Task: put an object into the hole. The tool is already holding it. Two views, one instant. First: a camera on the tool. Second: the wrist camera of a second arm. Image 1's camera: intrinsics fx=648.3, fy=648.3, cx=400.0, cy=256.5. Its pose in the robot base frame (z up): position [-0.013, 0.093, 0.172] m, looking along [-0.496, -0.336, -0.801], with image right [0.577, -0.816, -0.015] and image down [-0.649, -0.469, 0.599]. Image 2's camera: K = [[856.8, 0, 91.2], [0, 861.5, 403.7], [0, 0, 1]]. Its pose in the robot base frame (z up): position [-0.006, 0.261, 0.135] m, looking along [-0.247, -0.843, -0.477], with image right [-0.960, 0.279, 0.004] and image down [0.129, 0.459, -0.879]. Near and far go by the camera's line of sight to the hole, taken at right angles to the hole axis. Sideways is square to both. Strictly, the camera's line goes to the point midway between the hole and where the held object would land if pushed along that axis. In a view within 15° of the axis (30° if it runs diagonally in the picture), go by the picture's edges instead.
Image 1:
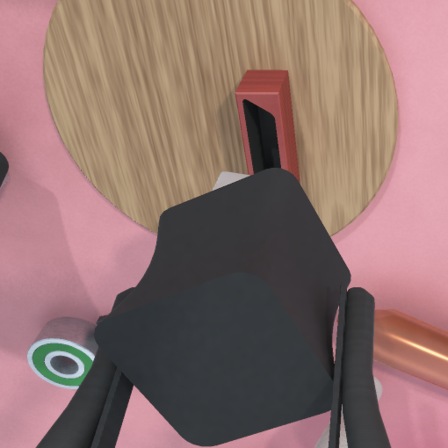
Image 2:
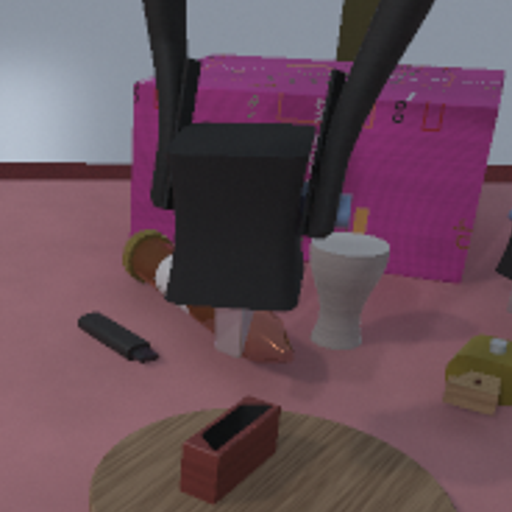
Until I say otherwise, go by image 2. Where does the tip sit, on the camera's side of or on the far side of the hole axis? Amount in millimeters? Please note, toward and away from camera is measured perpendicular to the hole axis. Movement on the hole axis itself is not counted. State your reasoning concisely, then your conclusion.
Image 2: tip at (234, 333), hole at (233, 423)
Image 1: tip at (268, 218), hole at (265, 154)
Let g be the gap along the axis, d the offset away from image 2's camera, and s the offset to the right in image 2
s ≈ -2.1 mm
In image 2 it looks 23.6 mm out along the axis: 0.87 g + 0.49 d = 23.6
In image 1 it looks 5.9 mm across the axis (right is positive): 0.8 d - 0.6 s = 5.9
Solving: g = 23.9 mm, d = 5.8 mm
Answer: Far side, 5.8 mm
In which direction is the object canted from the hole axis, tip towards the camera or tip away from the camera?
Away
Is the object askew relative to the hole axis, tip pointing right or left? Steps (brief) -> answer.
Tip at (234, 333)
50 mm back along its center line: (243, 140)
If it were straight, that would be at (251, 139)
The difference has a component of 8.6 px left
At about 4.26 px/mm, that's 8.6 / 4.26 = 2.0 mm
Its tail end leans asin(2.0 / 50) = 2° that way, so its tip points right
Answer: Right
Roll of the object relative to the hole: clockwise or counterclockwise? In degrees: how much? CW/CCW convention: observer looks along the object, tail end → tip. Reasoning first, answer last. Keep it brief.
Across its tip, its midline runs from (221, 332) to (247, 334)
Matched to the hole, that would run from (222, 330) to (245, 336)
So it's rolled about 23° counterclockwise
Answer: Counterclockwise, 23°
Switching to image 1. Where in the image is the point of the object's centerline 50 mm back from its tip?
(222, 366)
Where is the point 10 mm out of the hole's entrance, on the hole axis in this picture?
(257, 173)
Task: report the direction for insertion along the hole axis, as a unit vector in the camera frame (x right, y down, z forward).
[0.01, -0.60, 0.80]
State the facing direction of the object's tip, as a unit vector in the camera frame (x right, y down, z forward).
[-0.01, -0.56, 0.83]
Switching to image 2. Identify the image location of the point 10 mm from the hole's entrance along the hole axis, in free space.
(237, 390)
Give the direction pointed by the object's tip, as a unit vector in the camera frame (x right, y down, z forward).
[0.04, 0.87, 0.49]
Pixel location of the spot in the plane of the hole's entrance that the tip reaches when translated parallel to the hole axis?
(227, 412)
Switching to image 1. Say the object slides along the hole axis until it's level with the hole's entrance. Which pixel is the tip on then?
(284, 169)
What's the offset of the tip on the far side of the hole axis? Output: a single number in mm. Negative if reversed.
2.0
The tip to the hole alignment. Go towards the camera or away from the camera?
Towards
